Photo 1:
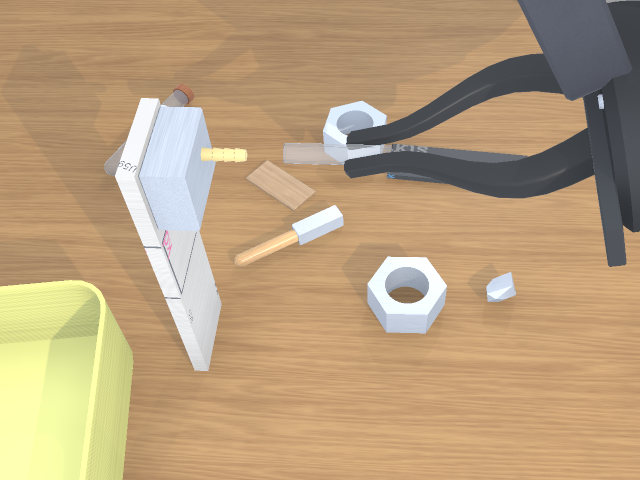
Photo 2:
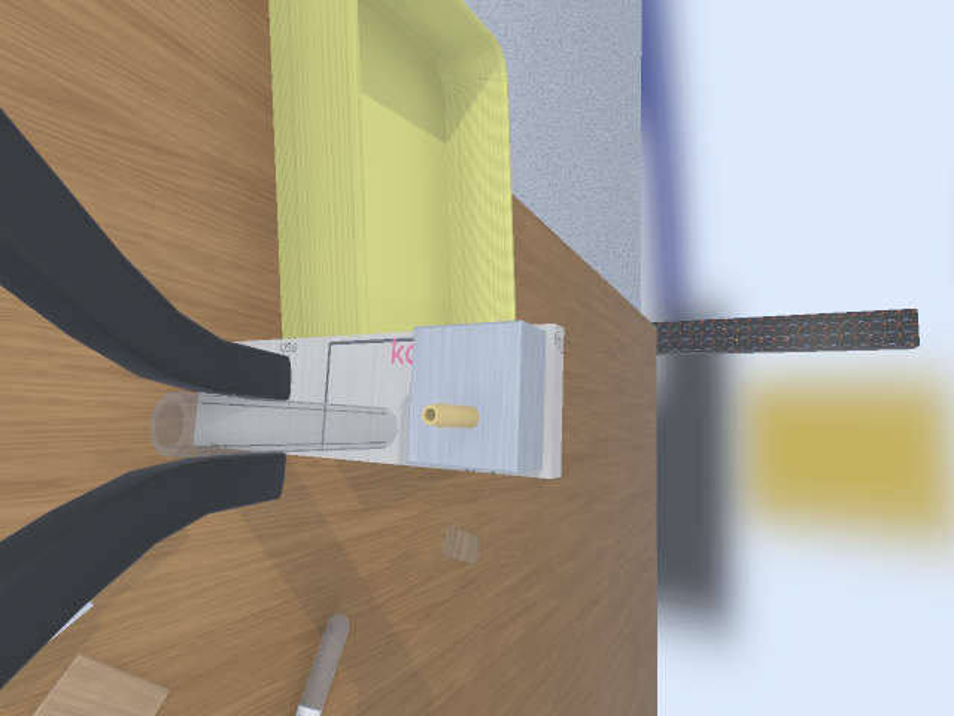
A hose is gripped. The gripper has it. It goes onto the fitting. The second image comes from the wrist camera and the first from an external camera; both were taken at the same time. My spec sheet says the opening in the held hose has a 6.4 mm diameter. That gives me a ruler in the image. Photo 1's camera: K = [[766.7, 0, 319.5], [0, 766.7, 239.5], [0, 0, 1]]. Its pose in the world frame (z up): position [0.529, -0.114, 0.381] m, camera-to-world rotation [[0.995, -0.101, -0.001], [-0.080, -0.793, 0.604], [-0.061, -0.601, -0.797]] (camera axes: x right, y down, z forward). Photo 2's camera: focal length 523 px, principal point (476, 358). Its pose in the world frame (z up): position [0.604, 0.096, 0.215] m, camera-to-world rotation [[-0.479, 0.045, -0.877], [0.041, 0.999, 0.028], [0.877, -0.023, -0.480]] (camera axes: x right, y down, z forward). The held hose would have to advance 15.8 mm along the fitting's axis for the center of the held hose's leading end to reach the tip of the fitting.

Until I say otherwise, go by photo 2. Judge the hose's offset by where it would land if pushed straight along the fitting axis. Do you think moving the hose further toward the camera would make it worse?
No
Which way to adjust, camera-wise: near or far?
Near.
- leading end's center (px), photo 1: (284, 153)
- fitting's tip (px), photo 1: (246, 155)
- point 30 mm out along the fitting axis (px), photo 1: (316, 157)
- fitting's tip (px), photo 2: (430, 414)
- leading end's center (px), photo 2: (381, 427)
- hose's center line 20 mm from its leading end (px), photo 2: (309, 426)
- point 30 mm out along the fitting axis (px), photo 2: (340, 409)
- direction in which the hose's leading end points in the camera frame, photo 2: [0.48, 0.13, 0.87]
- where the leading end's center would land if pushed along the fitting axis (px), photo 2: (424, 428)
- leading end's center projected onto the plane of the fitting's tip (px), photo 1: (247, 152)
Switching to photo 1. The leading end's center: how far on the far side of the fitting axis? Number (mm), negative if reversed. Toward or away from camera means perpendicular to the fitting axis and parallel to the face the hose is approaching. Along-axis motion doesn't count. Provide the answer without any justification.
3.4
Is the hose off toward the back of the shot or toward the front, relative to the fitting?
Toward the back
